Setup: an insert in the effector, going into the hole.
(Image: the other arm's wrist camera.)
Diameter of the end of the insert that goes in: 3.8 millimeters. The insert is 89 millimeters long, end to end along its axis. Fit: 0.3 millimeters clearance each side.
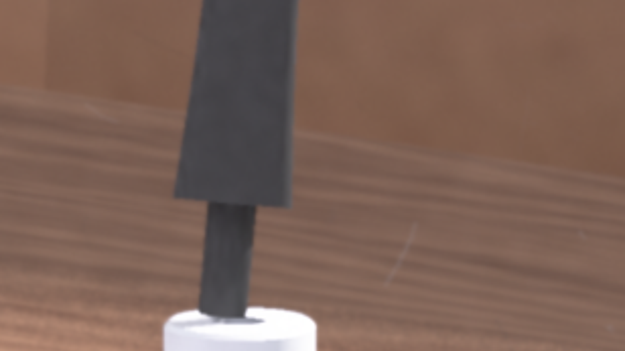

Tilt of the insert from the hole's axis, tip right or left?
Left
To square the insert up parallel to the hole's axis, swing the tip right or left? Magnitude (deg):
Right, 5 deg
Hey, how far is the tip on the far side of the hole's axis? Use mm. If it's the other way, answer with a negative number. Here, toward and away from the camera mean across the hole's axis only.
0.2
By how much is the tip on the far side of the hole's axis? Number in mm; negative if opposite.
0.2
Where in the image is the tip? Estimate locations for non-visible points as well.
[222, 315]
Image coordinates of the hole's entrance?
[239, 320]
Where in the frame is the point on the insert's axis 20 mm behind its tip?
[245, 57]
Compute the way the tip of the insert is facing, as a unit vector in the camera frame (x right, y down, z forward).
[-0.09, 0.99, 0.08]
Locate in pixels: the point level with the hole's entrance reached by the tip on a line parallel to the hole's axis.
[222, 320]
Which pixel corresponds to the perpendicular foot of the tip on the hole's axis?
[239, 316]
